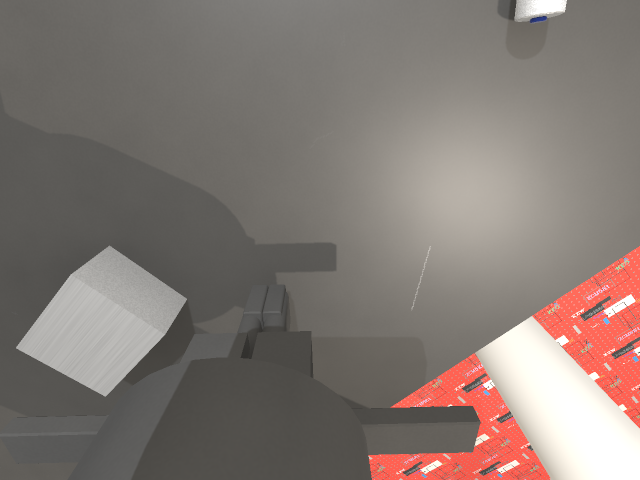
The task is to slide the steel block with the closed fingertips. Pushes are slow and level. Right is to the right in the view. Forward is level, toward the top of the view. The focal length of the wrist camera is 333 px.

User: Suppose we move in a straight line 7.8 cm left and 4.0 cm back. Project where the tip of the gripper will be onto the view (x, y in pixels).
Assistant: (122, 372)

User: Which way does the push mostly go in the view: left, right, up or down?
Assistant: left

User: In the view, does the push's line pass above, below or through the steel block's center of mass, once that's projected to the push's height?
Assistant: Below it

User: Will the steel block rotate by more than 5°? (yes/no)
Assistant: yes

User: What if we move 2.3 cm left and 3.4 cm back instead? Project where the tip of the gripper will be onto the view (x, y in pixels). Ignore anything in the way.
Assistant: (228, 362)
